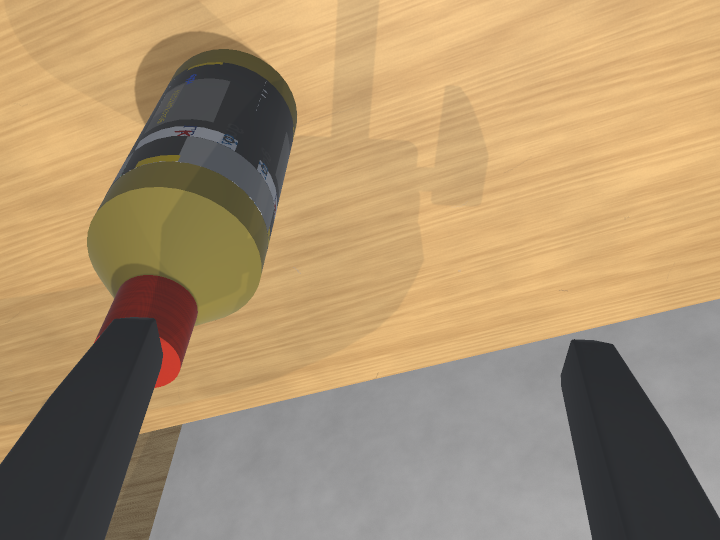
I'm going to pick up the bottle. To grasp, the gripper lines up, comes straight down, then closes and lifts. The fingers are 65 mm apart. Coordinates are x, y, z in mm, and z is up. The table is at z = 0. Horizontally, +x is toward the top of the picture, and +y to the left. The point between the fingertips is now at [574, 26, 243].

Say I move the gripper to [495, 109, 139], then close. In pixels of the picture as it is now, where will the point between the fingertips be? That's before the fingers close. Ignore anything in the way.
[132, 283]

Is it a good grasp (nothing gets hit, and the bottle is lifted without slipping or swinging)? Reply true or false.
true

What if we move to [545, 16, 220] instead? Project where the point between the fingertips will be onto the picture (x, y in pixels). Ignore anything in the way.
[413, 369]

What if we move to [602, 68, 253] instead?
[24, 242]
